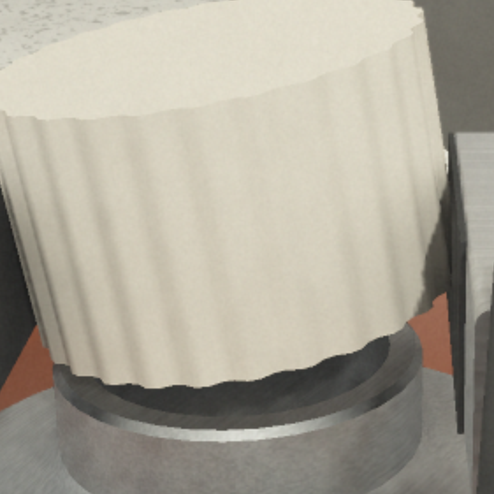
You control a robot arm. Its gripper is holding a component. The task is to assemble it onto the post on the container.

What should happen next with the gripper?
Tilt the component's upper end 9° right, pivoting on its bottom. Move the component 1.8 mm left and 2.3 mm towards the camera. Then guide it straight on.

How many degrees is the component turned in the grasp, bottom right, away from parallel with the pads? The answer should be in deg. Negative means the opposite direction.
9

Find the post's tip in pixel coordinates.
(239, 346)

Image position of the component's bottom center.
(252, 288)

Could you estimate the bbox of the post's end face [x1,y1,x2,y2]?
[60, 278, 414, 429]

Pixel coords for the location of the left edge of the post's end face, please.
(60, 355)

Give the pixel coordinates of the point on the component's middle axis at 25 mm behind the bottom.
(211, 87)

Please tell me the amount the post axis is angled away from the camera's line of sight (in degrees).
65°

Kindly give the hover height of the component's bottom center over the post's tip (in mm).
6.4 mm

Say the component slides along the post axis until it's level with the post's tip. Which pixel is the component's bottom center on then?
(254, 337)

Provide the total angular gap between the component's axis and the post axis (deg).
9°
